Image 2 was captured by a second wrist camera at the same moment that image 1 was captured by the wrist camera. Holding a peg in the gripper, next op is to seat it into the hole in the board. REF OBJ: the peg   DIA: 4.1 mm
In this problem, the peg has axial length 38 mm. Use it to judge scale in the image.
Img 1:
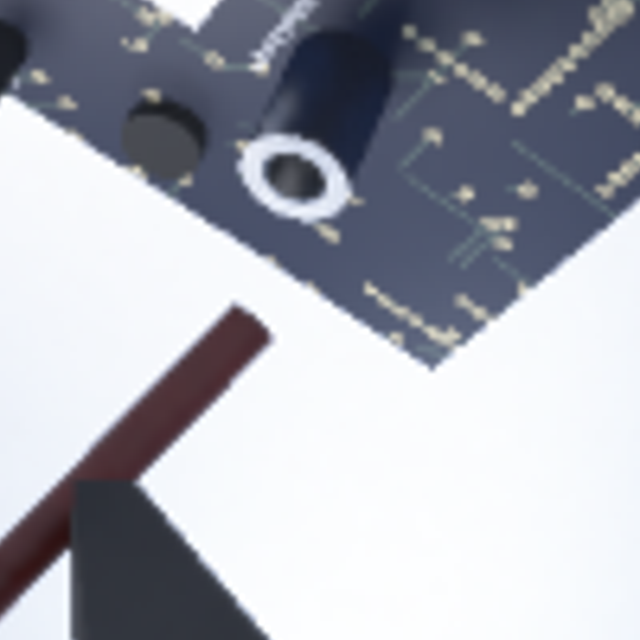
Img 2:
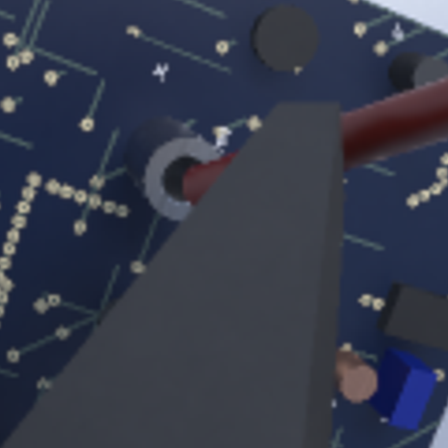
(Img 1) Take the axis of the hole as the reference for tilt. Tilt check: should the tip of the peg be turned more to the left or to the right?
left
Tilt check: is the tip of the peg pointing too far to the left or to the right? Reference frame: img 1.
right
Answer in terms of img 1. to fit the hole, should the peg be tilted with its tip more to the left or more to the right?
left
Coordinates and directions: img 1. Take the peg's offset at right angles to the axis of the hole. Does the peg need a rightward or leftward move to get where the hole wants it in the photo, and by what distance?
Leftward, 1.7 mm
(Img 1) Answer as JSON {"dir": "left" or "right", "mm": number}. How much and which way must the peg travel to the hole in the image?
{"dir": "left", "mm": 1.7}
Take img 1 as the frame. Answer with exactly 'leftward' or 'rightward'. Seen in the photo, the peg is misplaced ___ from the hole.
rightward
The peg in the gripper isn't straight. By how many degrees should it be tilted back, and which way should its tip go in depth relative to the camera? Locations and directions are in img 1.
26°, tip away from the camera
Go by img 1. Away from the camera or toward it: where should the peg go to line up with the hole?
Toward it
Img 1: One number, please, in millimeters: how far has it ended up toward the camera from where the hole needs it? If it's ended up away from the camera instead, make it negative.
-1.8 mm
